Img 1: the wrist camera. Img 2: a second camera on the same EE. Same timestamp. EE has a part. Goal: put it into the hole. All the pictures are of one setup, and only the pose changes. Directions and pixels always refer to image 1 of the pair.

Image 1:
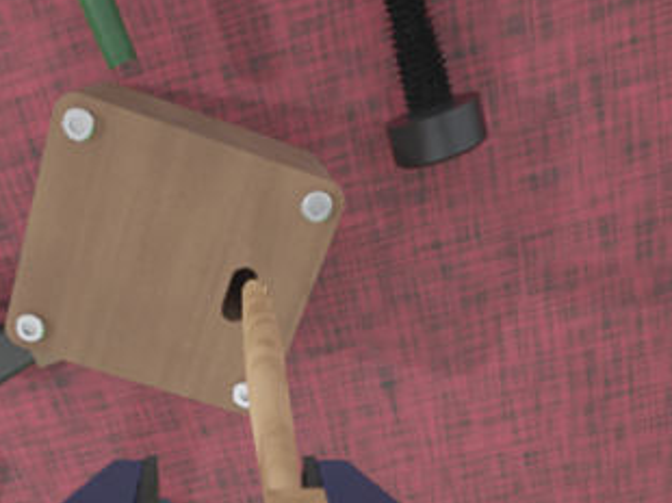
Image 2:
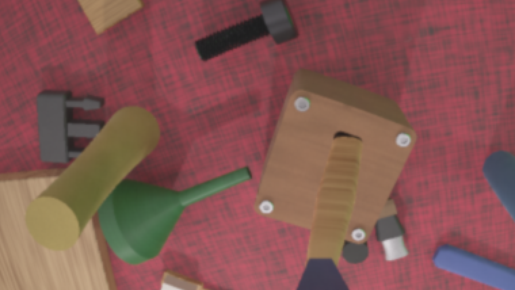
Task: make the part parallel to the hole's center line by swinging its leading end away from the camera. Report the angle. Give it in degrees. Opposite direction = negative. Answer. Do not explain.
-8
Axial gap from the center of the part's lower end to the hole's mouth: 9 mm

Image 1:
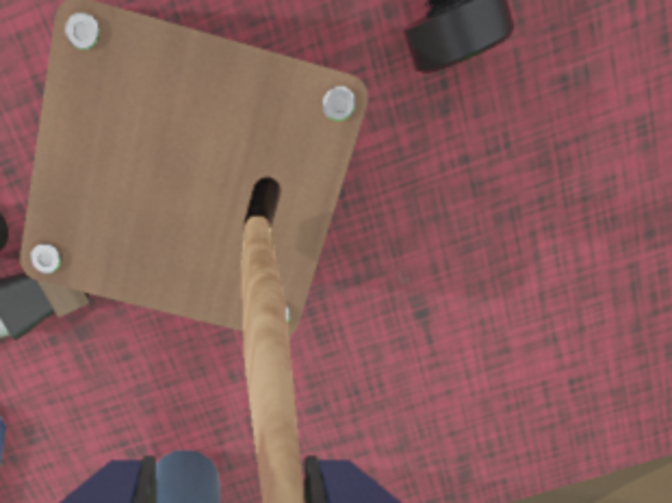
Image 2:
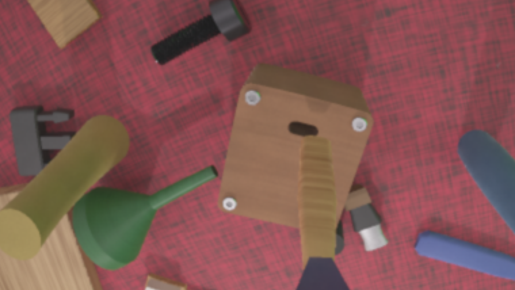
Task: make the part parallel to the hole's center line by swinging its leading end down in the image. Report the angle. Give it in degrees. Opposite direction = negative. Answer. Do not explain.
0
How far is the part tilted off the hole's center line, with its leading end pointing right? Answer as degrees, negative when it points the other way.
0
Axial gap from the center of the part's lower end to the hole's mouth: 8 mm

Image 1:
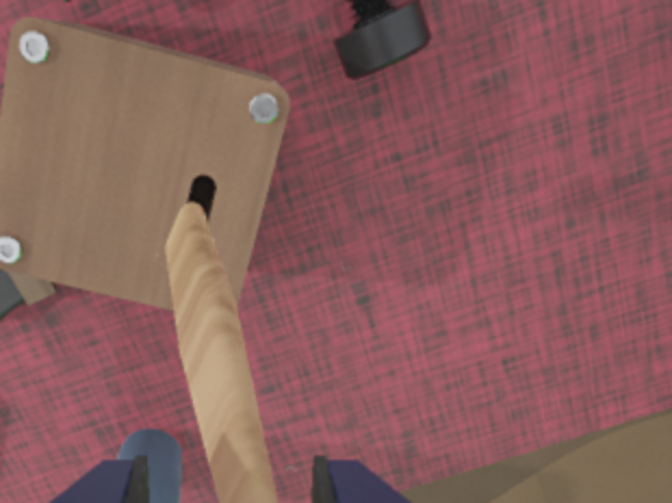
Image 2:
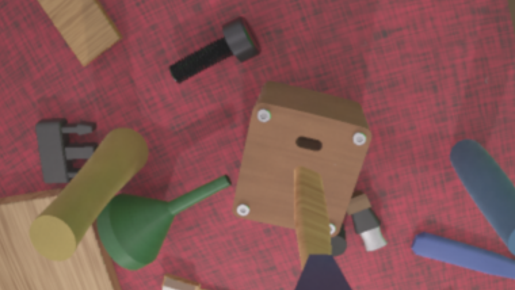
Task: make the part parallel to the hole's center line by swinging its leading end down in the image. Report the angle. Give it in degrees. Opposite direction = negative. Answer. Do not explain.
2
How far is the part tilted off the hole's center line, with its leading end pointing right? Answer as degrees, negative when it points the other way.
-6
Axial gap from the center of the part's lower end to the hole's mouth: 28 mm

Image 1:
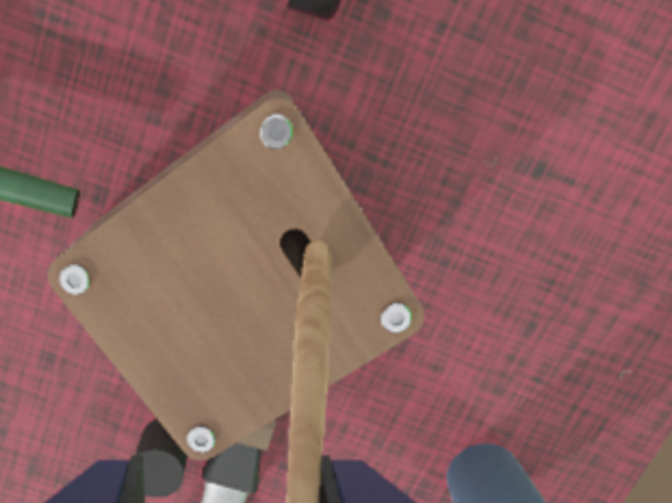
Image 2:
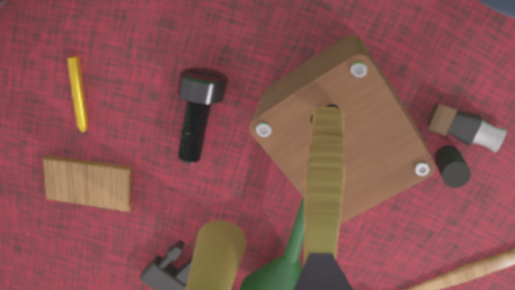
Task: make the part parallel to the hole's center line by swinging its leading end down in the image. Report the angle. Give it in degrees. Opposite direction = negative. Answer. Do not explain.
-2
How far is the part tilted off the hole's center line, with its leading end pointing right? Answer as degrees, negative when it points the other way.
4
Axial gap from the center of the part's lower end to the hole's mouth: 2 mm

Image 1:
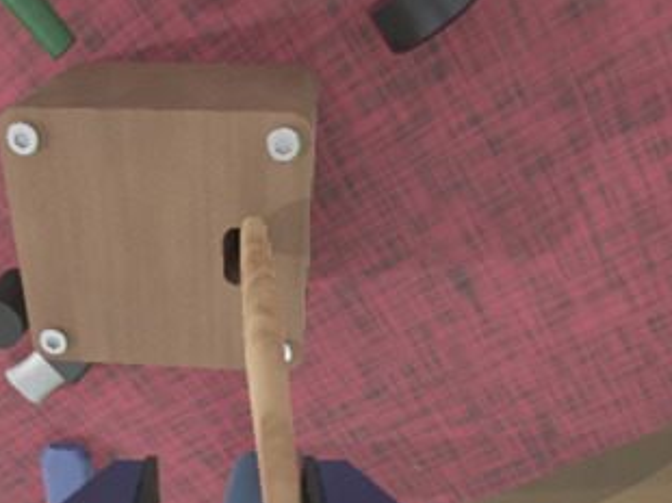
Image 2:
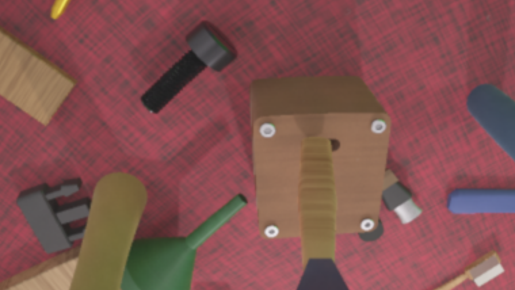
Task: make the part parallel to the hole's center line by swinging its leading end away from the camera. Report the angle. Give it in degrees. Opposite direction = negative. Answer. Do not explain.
-10
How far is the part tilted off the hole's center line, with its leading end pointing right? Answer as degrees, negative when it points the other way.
-4
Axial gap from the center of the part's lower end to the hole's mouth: 2 mm

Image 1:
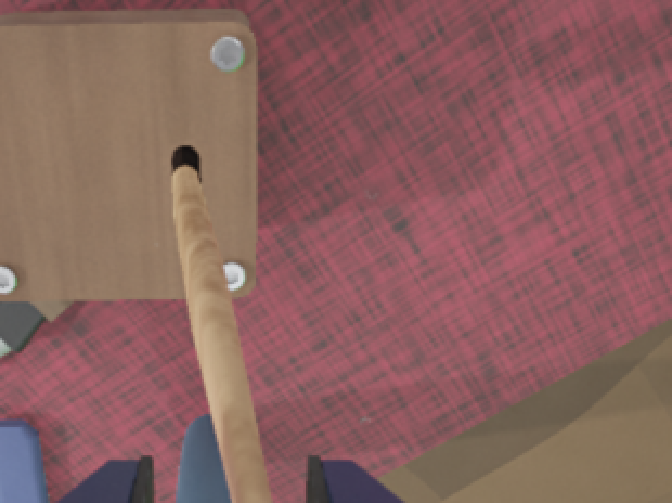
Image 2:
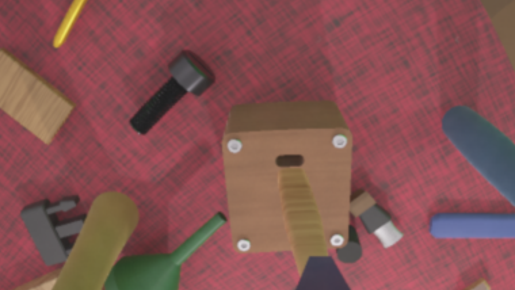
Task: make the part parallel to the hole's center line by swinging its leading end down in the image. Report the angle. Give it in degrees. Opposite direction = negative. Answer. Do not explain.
2
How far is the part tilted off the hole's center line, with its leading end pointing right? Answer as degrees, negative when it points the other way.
-6
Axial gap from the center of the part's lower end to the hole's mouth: 12 mm
